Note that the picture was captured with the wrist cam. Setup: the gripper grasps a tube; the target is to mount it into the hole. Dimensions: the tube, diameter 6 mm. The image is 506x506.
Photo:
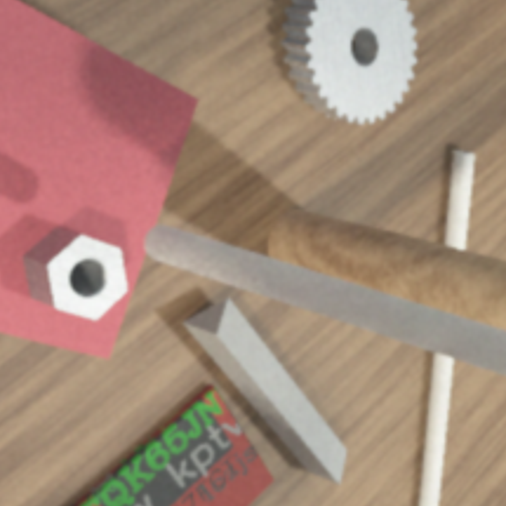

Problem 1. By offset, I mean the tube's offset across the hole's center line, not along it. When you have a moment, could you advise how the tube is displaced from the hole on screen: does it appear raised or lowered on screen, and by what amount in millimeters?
Raised, 9 mm
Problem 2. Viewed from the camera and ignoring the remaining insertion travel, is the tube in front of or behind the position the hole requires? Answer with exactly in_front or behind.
behind
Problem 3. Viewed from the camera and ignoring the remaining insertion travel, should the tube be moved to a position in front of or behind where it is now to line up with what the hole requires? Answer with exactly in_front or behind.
in_front
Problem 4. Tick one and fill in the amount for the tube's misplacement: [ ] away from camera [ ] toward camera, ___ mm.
Away from camera, 2 mm
